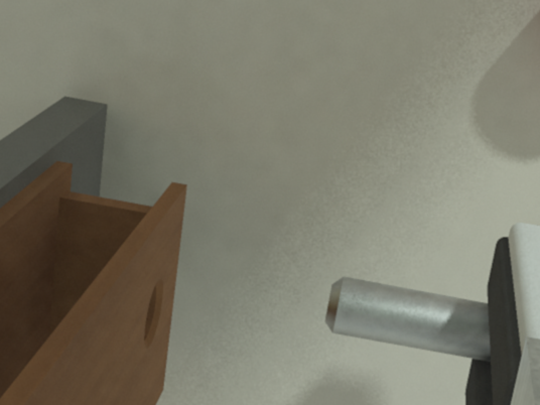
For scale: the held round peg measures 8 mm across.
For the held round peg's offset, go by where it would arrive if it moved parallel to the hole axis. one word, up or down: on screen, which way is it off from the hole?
up
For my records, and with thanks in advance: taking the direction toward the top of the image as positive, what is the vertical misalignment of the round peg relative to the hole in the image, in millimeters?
+5.5 mm
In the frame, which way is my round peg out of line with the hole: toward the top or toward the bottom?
top
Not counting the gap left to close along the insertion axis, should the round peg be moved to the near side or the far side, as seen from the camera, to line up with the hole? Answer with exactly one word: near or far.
far
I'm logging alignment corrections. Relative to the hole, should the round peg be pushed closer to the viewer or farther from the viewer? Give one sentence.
It should be pushed farther from the viewer.
